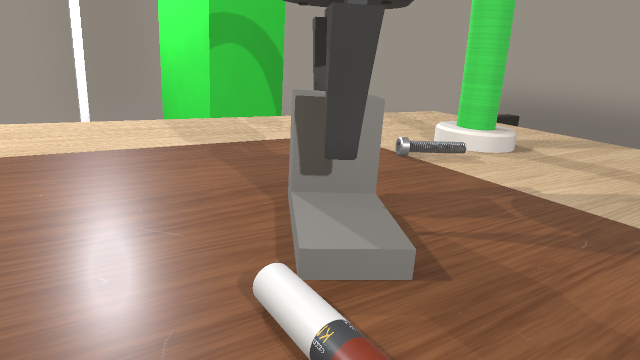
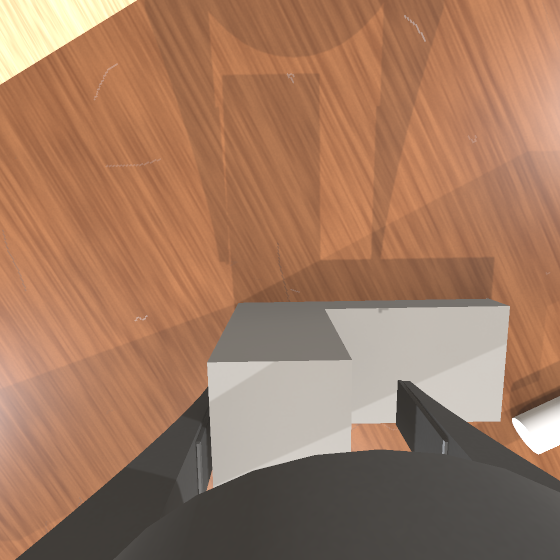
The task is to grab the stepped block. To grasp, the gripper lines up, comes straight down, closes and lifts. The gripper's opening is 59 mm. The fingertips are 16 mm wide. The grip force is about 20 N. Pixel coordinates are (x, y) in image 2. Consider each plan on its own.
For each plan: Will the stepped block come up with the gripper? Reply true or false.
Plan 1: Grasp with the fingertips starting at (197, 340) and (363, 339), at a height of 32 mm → true
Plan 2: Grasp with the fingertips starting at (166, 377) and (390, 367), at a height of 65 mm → true
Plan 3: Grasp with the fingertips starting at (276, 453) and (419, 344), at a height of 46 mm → false
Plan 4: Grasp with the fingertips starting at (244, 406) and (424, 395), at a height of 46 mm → false
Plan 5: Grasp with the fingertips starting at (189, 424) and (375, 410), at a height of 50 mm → true
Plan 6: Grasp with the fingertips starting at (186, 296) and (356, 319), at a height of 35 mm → false
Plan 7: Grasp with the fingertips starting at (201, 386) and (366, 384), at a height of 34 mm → true
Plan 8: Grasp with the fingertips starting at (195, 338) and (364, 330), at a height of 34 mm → true
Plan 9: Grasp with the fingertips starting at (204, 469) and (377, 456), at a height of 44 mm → true
